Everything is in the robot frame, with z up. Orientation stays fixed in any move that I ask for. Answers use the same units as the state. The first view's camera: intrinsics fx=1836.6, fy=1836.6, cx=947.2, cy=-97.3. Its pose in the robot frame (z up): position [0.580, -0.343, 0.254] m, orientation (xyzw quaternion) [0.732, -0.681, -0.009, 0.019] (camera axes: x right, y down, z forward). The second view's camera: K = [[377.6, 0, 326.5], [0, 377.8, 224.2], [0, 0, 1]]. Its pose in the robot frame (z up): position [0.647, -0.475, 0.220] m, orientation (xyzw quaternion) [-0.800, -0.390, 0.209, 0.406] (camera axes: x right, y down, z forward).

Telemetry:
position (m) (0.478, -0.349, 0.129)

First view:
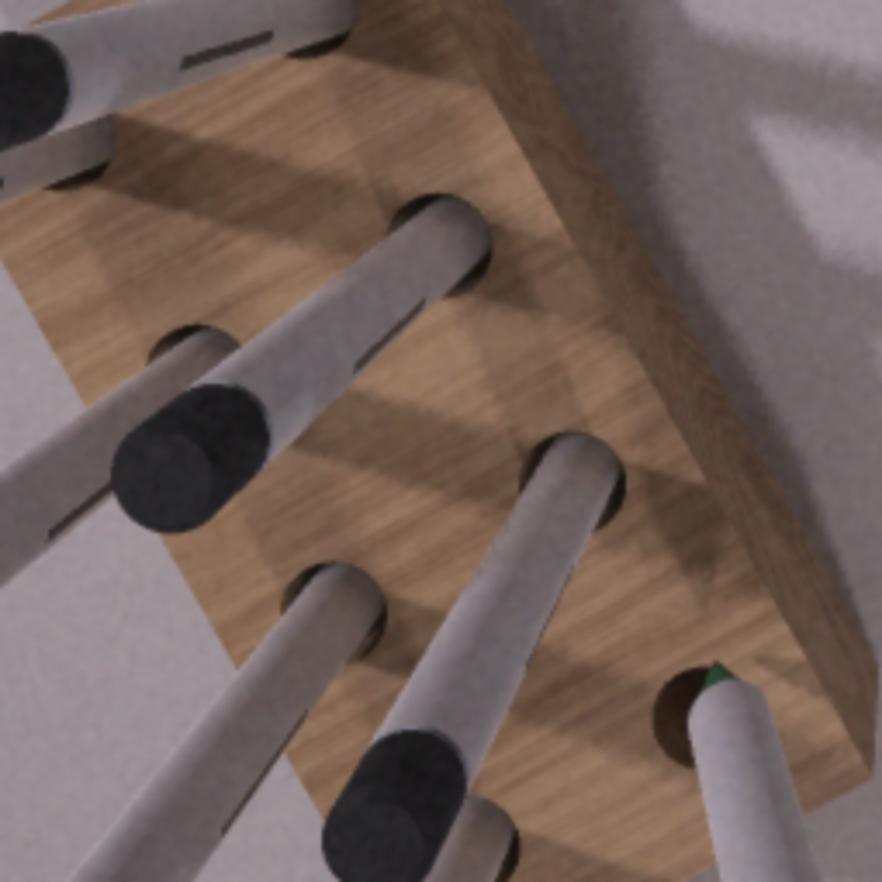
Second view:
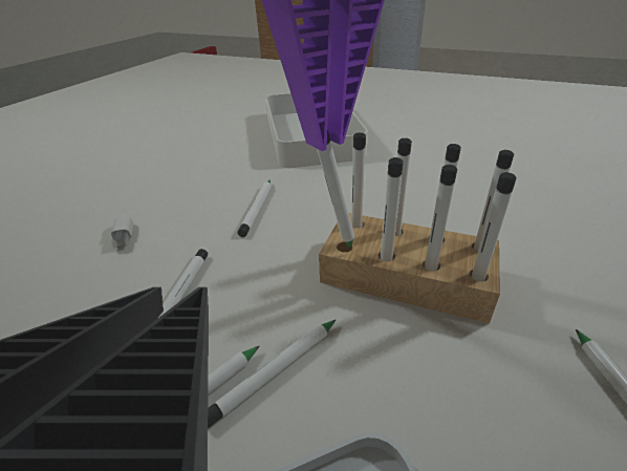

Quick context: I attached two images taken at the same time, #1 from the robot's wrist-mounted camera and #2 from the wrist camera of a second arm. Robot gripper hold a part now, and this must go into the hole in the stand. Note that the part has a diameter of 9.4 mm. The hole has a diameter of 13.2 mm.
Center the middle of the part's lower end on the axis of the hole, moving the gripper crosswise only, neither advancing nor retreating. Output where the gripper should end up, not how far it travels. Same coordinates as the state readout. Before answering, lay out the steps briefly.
Now at (0.478, -0.349, 0.129)
Move by (-0.009, 0.001, 0.000)
x: 0.478 - 0.009 = 0.469
y: -0.349 + 0.001 = -0.348
z: 0.129 + 0.000 = 0.129
So: (0.469, -0.348, 0.129)
